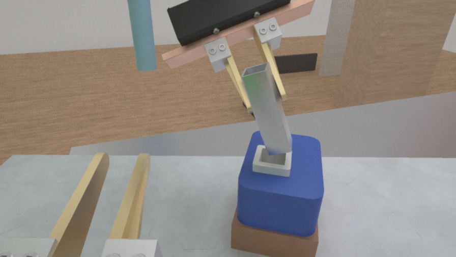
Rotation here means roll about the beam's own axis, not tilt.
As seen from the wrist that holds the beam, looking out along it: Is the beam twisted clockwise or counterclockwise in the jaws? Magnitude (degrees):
21° clockwise
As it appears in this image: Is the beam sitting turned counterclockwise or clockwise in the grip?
Clockwise
